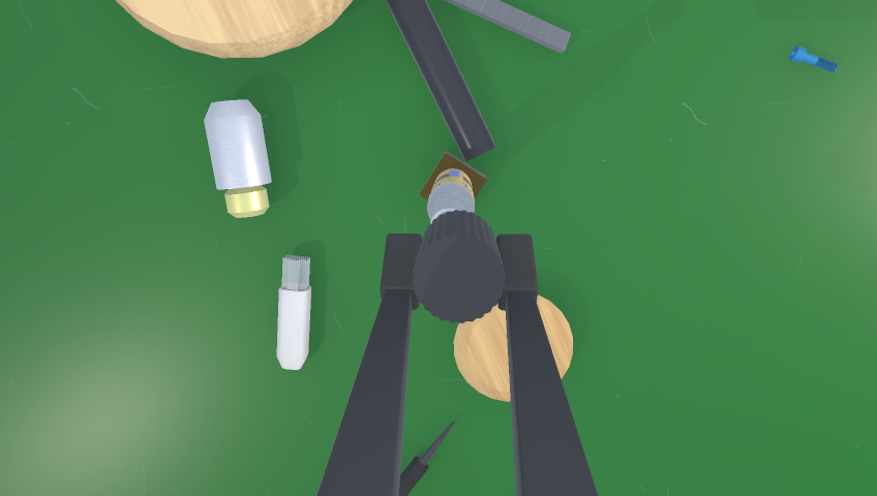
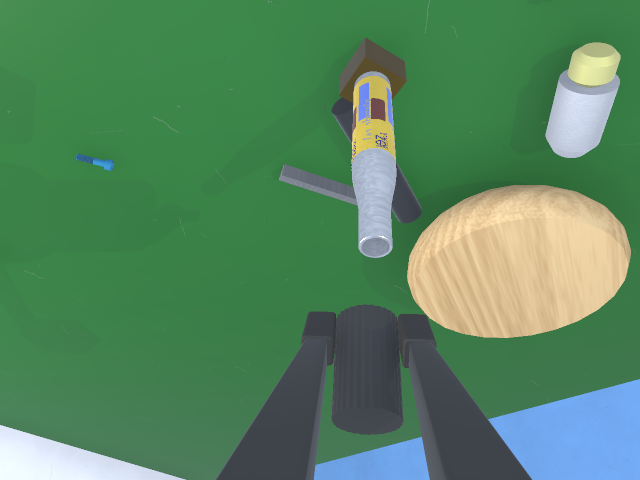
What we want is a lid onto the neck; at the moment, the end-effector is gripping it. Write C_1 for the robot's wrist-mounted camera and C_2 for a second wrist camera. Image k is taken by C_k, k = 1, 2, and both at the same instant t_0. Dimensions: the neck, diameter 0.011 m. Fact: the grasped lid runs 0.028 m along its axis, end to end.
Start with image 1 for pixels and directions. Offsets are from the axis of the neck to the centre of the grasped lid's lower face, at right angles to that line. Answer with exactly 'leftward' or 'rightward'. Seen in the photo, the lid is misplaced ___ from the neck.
rightward
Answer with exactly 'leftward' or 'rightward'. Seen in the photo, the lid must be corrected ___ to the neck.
leftward
